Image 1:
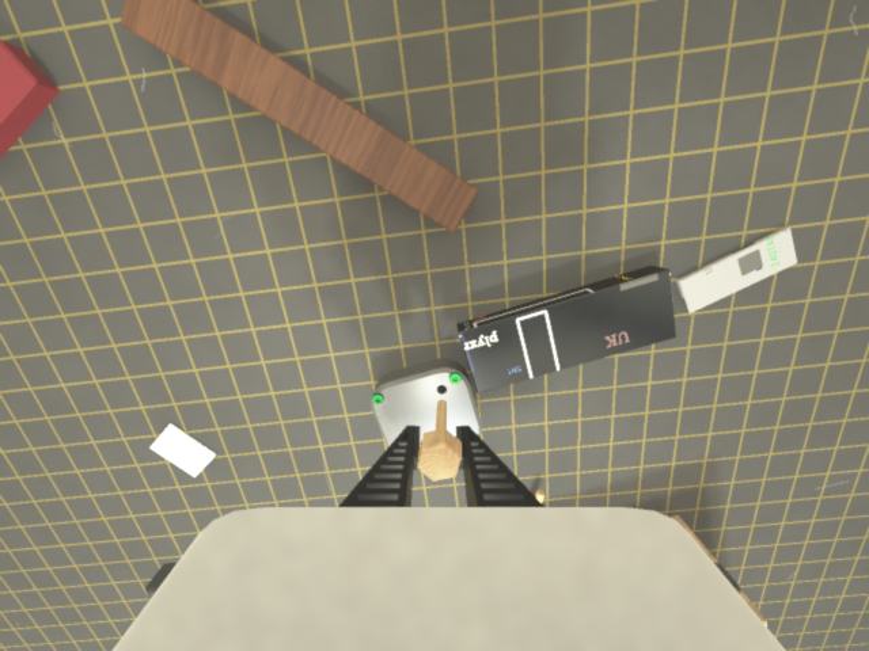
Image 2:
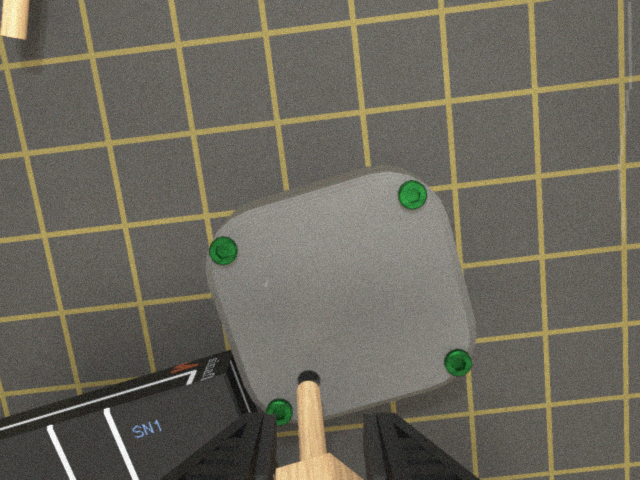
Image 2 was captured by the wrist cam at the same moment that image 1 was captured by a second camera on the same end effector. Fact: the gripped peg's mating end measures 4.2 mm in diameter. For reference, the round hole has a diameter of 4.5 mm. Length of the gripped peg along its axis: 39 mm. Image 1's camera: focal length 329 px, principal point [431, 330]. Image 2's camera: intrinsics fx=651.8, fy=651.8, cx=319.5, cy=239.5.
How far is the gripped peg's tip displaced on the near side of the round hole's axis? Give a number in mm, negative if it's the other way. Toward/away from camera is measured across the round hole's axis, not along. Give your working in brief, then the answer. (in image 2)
Image 2: tip at [308, 391], round hole at [308, 381]
Image 1: tip at [442, 403], round hole at [441, 389]
Let g be the gap along the axis, d the offset away from image 2's camera, and s the offset to the right in image 2
s ≈ 0.0 mm
In image 2 it looks 1.7 mm out along the axis: 0.43 g + 0.9 d = 1.7
In image 1 it looks 5.9 mm out along the axis: 0.48 g - 0.87 d - 0.09 s = 5.9
Solving: g = 8.4 mm, d = -2.1 mm
Answer: +2.1

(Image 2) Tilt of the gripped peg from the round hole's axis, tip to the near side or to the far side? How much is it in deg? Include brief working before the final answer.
If it were straight, the gripped peg would be seen about 26° from end-on
It's seen about 29° from end-on
Its tail end leans 29 - 26 = 3° to the far side, so its tip points to the near side
Answer: near side, 3 degrees

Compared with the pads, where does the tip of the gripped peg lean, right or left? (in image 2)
left
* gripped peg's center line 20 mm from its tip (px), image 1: [440, 430]
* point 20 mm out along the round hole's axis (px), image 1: [443, 414]
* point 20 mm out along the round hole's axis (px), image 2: [306, 435]
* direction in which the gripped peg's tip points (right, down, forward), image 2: [-0.06, -0.27, 0.96]
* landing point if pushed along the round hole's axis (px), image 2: [309, 371]
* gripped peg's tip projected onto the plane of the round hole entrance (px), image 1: [441, 393]
